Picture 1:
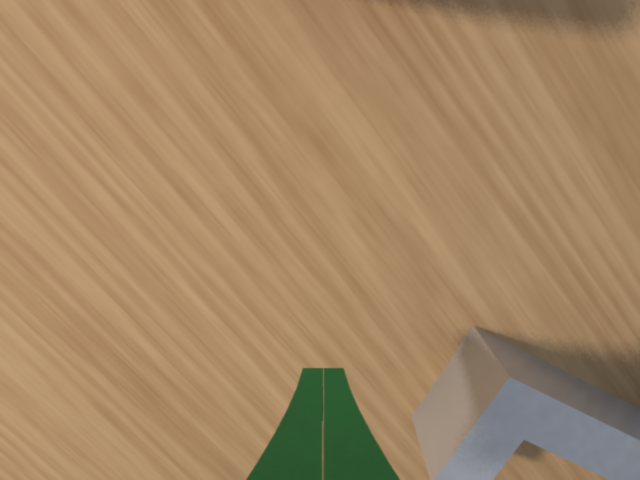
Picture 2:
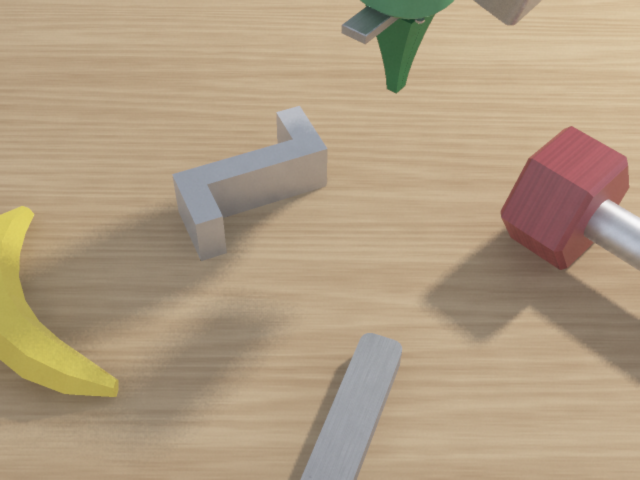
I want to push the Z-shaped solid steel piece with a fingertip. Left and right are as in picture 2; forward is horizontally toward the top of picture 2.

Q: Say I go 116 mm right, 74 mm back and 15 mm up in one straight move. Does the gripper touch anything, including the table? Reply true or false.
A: true
